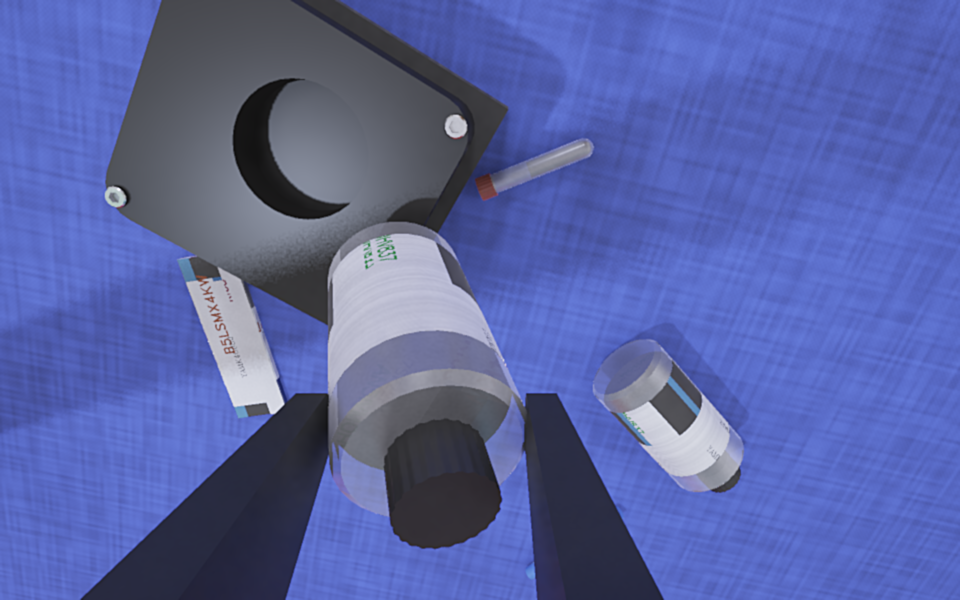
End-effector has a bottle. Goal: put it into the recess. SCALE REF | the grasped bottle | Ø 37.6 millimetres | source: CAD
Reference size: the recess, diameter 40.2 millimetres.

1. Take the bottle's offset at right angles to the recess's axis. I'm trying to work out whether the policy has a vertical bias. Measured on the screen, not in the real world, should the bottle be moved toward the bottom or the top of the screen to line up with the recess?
Top

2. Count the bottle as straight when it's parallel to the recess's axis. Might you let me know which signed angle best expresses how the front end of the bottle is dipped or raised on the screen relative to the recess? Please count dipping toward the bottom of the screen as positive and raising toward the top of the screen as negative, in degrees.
-10.2°

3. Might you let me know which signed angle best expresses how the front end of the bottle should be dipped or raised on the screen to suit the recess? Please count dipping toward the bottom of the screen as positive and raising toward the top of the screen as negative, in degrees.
+10.2°

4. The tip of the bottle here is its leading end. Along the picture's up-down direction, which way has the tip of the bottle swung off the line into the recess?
Upward

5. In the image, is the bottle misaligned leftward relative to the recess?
No

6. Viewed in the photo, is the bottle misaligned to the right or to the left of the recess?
Right

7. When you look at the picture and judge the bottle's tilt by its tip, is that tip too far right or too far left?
The tip is too far left.
